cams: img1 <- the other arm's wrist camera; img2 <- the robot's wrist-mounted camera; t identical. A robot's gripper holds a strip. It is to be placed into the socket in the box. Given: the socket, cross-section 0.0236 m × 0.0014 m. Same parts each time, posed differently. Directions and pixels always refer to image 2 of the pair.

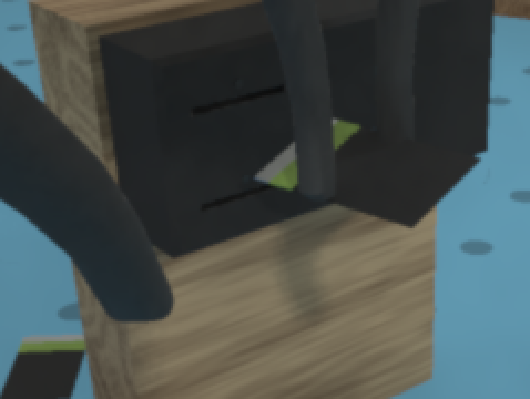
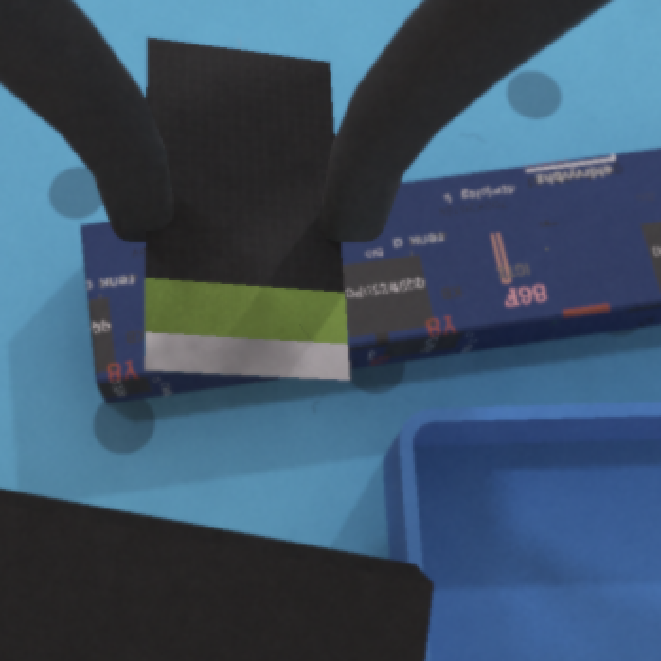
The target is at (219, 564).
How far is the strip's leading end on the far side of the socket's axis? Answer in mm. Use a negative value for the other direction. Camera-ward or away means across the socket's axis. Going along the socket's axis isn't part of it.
-16.5
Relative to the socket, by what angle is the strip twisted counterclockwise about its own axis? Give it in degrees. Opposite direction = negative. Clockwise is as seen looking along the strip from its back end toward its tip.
16
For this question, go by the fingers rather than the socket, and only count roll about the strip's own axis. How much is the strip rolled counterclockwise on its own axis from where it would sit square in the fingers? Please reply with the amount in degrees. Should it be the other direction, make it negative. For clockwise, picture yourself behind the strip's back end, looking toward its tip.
17
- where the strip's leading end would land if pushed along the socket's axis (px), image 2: (218, 548)

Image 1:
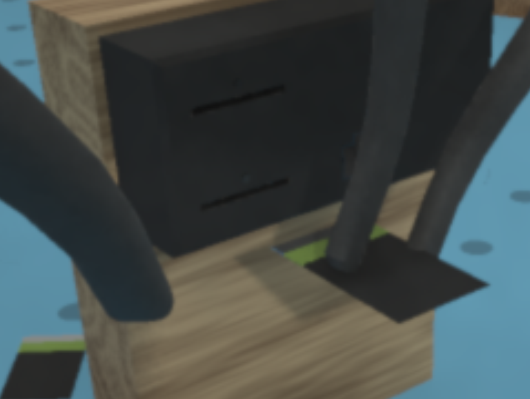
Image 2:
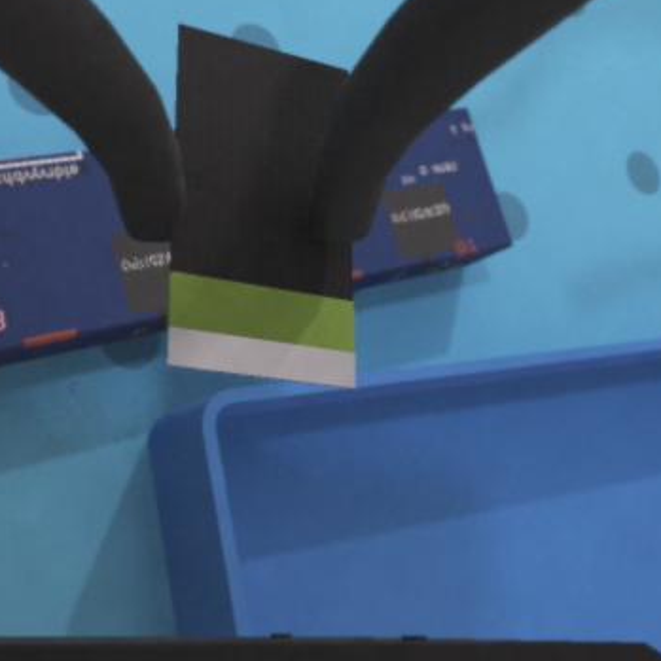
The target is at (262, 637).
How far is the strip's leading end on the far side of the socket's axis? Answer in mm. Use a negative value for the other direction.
-0.1
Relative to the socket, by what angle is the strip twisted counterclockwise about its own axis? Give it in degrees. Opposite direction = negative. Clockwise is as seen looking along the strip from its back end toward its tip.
0
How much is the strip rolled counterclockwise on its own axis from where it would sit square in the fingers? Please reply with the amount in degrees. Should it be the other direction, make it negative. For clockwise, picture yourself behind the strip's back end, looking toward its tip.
28
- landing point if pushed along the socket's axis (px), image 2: (264, 637)
